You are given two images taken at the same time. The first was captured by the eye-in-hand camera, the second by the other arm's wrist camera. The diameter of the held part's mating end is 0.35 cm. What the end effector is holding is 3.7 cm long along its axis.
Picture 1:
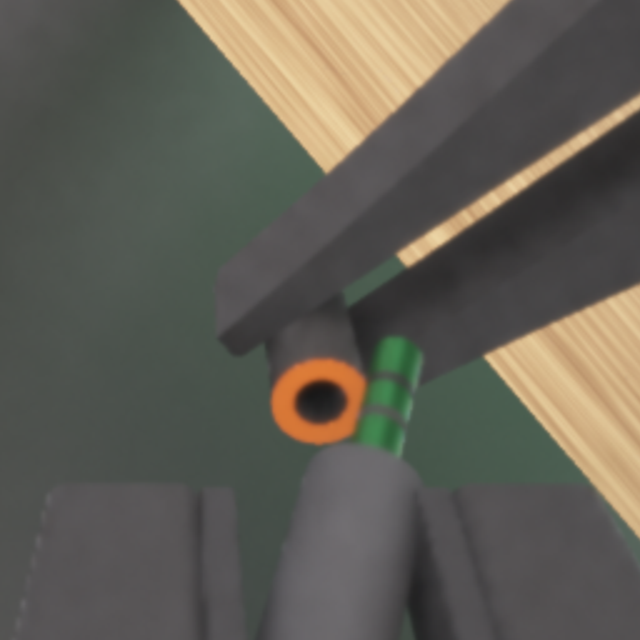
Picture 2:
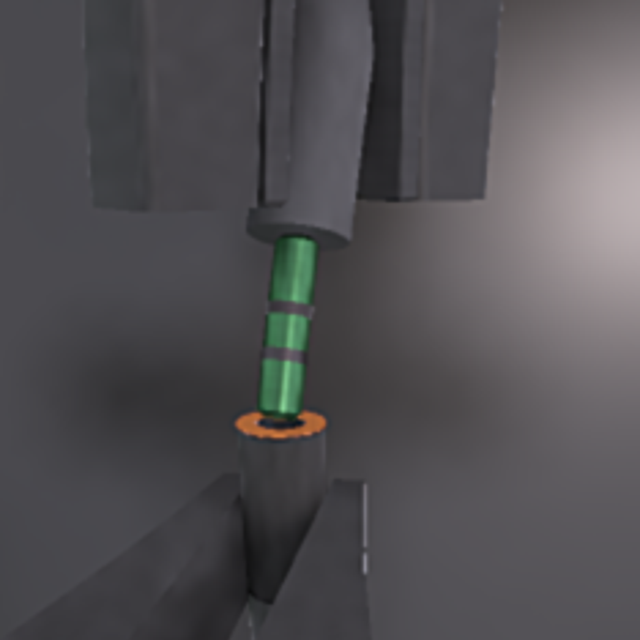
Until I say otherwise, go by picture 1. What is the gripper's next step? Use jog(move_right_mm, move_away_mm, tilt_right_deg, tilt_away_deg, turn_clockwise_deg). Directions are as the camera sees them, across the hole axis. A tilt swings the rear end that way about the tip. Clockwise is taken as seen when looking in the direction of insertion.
jog(-6.7, 4.9, 19, -6, 0)
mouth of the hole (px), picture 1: (320, 401)
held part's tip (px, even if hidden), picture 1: (399, 350)
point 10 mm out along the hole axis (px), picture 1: (335, 480)
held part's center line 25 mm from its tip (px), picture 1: (332, 621)
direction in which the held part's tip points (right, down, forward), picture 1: [0.30, -0.53, 0.79]
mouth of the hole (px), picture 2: (281, 423)
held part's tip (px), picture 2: (278, 419)
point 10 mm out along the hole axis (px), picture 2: (279, 306)
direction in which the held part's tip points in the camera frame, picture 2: [-0.06, 0.97, -0.22]
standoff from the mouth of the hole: 0.28 cm
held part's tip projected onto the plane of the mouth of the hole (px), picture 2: (279, 455)
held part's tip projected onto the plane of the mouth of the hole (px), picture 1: (393, 331)
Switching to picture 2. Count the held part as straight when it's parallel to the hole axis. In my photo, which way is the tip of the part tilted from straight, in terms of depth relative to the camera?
Toward the camera
